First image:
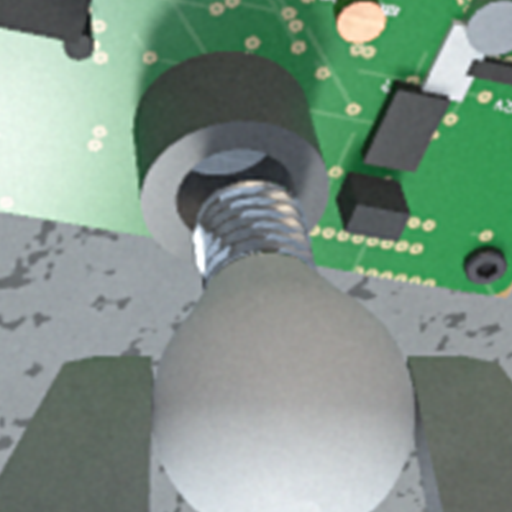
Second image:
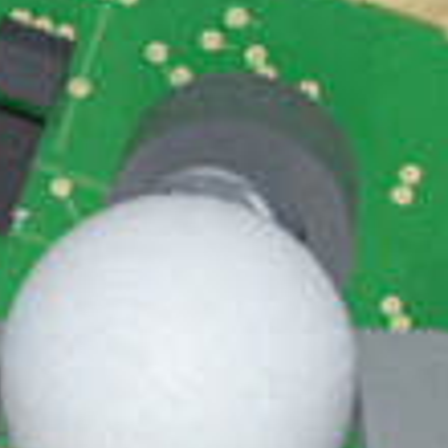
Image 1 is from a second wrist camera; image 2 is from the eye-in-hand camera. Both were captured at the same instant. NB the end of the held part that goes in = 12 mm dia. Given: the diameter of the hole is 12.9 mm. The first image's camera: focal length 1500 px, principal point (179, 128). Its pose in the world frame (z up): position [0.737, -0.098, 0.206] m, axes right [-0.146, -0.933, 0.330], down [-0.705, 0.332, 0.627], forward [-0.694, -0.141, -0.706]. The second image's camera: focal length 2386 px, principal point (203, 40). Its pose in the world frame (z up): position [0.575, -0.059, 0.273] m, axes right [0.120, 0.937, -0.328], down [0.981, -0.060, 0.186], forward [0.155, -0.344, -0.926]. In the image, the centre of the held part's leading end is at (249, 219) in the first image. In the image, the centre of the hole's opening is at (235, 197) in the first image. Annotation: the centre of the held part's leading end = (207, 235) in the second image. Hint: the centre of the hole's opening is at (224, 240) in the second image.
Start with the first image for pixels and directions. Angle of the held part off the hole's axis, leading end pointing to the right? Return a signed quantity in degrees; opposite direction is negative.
1

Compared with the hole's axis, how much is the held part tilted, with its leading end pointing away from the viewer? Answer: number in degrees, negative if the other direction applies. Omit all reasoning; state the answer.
0

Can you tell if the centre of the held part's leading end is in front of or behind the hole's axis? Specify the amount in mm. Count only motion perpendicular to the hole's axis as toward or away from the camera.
1.4 mm behind

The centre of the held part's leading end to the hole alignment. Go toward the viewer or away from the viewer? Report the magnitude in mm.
1.4 mm toward

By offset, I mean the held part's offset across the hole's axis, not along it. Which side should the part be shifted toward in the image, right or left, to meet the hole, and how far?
Left, 1.0 mm

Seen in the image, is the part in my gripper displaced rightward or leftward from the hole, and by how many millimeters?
Rightward, 1.0 mm
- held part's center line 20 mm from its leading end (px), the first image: (273, 356)
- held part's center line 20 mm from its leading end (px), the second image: (185, 335)
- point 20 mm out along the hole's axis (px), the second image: (200, 341)
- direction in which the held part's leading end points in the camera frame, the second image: [0.08, -0.27, 0.96]
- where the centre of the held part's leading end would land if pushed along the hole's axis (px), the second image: (210, 225)
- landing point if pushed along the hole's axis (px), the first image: (246, 205)
